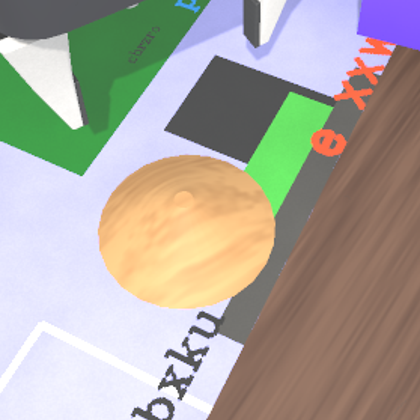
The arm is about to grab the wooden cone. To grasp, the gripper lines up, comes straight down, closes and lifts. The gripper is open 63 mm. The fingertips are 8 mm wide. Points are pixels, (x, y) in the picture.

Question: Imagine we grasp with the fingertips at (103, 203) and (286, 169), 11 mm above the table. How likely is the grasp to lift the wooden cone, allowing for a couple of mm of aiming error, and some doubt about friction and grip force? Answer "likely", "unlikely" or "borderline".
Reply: unlikely
